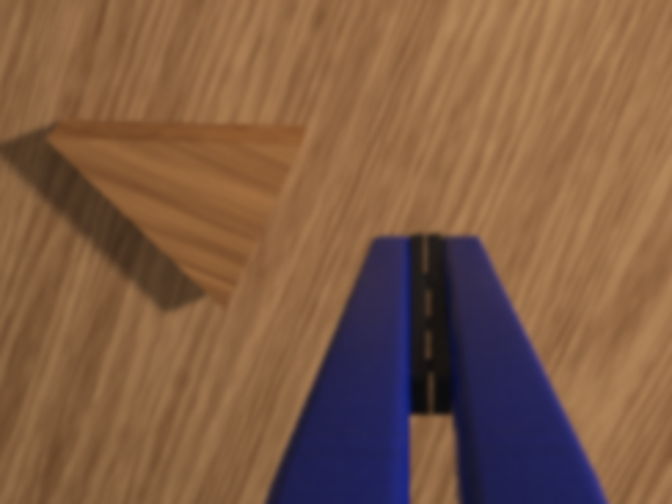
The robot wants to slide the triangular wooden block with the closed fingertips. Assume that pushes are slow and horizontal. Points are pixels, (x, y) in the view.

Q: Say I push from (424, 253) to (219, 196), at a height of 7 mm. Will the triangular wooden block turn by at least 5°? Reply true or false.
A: false
